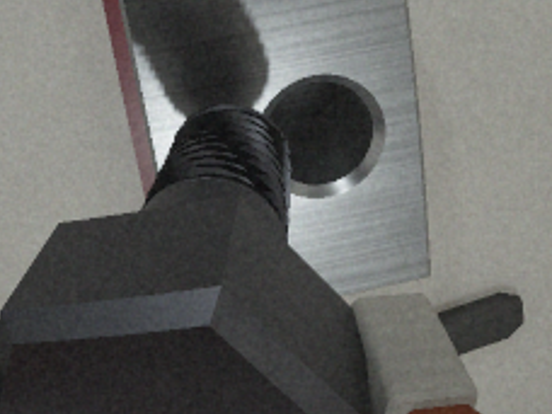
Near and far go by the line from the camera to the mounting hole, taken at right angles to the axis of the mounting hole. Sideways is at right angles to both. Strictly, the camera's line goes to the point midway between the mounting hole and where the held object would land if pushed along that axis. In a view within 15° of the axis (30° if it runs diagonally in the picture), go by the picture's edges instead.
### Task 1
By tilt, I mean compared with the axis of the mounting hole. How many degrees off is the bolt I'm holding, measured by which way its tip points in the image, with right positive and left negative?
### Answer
8°
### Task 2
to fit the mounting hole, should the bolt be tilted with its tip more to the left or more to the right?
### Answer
left
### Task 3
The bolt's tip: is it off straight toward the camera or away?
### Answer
Away, by 4°.
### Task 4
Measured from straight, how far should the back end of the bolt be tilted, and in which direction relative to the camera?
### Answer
4°, away from the camera
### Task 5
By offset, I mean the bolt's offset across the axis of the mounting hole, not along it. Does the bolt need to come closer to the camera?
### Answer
No.
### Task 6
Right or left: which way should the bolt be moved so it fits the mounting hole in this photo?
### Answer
right
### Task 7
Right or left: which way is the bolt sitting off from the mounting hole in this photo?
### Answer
left
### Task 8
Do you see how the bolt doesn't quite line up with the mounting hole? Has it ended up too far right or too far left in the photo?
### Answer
It's ended up too far left.
